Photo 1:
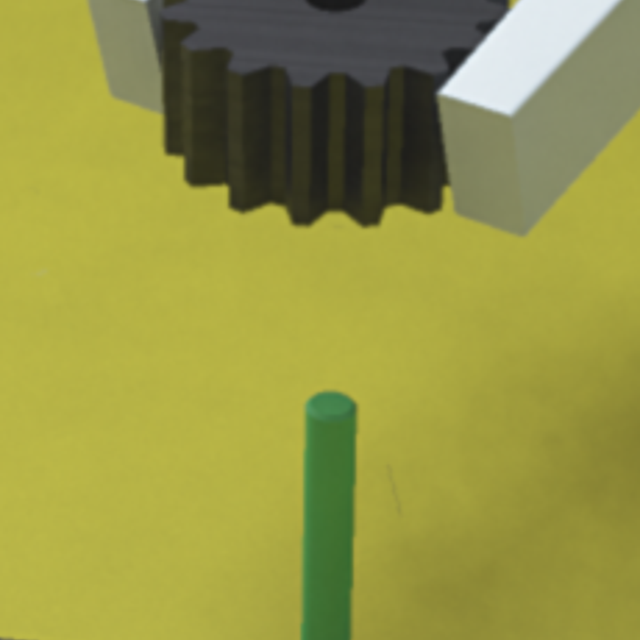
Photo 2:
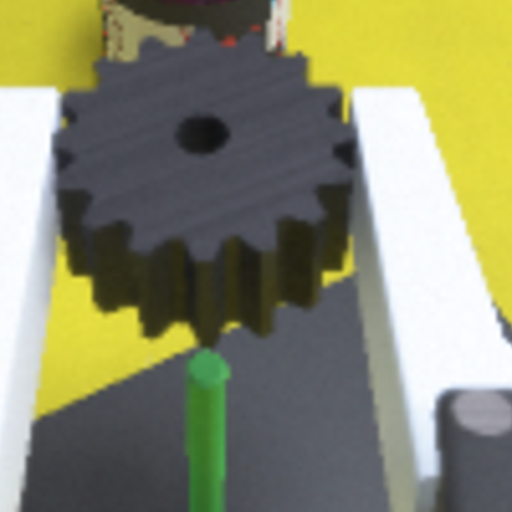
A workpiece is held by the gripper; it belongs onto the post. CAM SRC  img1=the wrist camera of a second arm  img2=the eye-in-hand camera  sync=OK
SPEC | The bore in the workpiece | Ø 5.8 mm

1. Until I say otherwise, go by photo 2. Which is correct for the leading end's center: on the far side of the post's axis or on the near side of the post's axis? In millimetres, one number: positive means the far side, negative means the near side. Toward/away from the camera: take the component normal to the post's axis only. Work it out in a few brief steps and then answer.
Photo 2: leading end at (205, 222), post at (206, 367)
Photo 1: leading end at (333, 133), post at (331, 402)
Let g be the gap along the axis, d the offset away from photo 2's camera, and s the offset to the right in photo 2
s ≈ -0.1 mm
In photo 2 it looks 15.9 mm out along the axis: 0.48 g + 0.88 d = 15.9
In photo 1 it looks 25.5 mm out along the axis: 0.83 g - 0.47 d + 0.31 s = 25.5
Solving: g = 31.3 mm, d = 1.0 mm
So: 1.0
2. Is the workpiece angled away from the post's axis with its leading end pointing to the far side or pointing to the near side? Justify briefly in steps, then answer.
Leading end at (205, 222)
10 mm back along its center line: (203, 165)
If it were straight, that would be at (206, 168)
The difference has a component of 3.4 px to the far side
At about 7.4 px/mm, that's 3.4 / 7.4 = 0.5 mm
Its top leans asin(0.5 / 10) = 3° that way, so its leading end points to the near side
So: near side
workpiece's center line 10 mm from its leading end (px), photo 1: (334, 43)
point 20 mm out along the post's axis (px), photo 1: (334, 232)
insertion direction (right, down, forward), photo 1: [0.05, 0.87, 0.49]
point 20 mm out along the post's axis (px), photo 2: (206, 283)
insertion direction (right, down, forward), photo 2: [0.00, 0.68, 0.73]
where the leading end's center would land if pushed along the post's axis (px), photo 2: (205, 362)
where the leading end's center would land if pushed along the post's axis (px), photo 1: (327, 406)
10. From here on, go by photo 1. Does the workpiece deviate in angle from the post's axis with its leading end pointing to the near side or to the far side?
far side
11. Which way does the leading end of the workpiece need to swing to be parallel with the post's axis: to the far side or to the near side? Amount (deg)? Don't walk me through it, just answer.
3° to the near side
